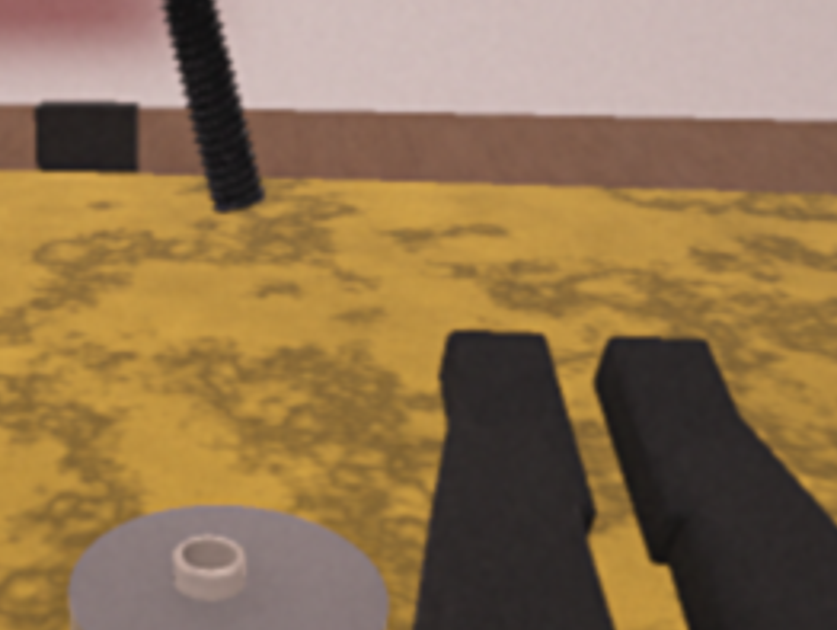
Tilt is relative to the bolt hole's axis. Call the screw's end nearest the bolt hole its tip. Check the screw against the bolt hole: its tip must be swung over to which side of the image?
Left
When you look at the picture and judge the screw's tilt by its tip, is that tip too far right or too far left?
The tip is too far right.
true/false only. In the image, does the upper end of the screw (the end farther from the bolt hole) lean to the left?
true
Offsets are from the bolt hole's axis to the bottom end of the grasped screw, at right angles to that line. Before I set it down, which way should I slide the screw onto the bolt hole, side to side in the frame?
Left
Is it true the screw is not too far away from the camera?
No
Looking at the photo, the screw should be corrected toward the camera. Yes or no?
Yes
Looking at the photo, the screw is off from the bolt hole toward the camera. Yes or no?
No
